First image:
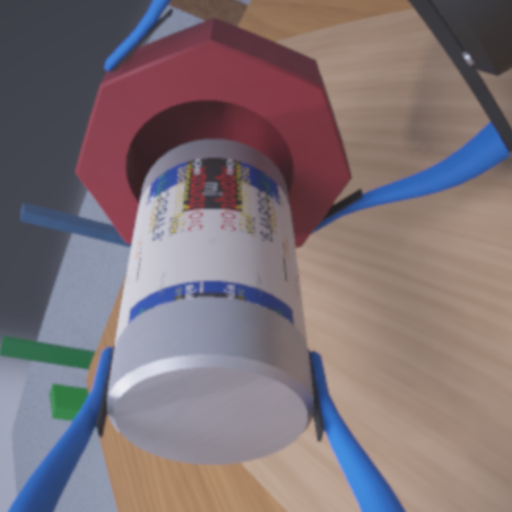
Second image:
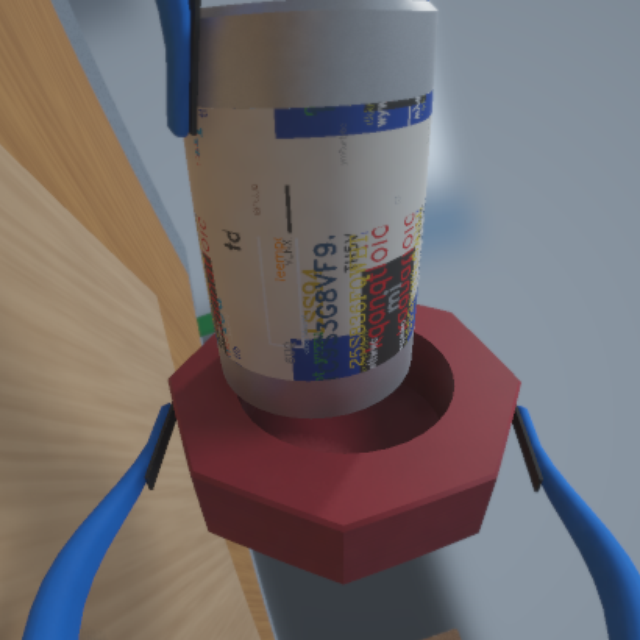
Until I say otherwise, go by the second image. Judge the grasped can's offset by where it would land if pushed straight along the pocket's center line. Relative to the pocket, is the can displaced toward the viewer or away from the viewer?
Away from the viewer
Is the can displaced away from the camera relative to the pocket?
Yes
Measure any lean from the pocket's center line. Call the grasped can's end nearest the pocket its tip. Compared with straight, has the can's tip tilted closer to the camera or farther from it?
Farther from the camera.
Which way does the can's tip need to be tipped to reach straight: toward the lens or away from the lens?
Toward the lens, by 2°.
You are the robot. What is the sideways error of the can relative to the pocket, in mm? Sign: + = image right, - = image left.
-8 mm
